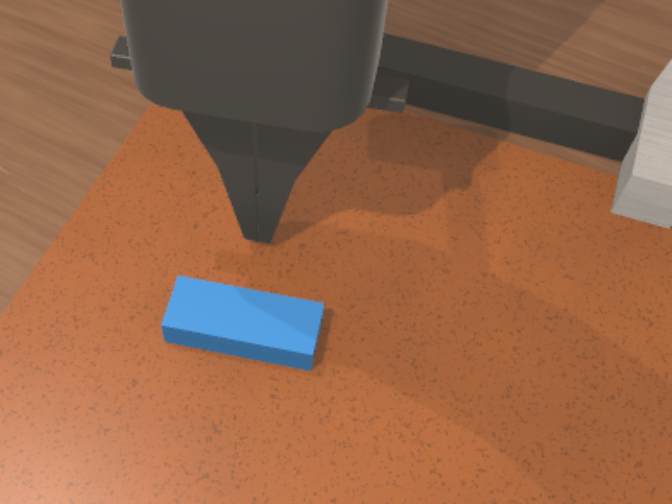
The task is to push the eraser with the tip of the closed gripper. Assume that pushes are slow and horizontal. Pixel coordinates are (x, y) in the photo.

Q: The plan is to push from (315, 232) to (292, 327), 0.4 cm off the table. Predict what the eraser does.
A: It slides, and turns clockwise by about 15° (seen from above).

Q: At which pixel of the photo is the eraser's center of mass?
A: (243, 322)
